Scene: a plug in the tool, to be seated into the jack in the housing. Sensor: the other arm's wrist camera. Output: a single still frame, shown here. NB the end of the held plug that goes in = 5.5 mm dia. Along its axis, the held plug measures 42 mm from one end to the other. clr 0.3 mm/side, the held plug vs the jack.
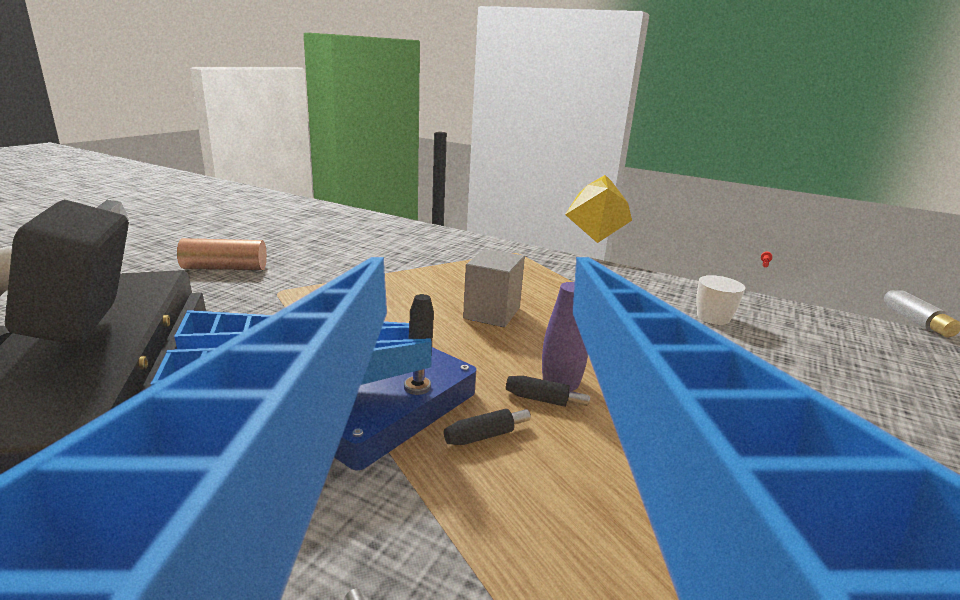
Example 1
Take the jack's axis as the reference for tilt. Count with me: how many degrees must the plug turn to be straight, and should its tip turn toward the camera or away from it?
2 degrees, away from the camera.
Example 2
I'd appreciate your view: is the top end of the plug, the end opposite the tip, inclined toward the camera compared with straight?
No
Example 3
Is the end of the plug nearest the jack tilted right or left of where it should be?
left
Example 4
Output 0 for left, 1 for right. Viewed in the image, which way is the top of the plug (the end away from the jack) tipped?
1
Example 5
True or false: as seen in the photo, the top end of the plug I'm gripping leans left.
False
